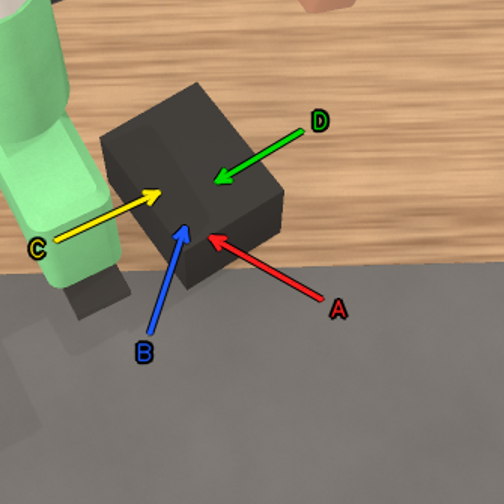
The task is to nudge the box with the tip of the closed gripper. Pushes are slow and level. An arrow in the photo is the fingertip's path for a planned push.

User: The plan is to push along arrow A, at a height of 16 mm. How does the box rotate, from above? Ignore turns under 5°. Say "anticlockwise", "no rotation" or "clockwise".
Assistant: clockwise
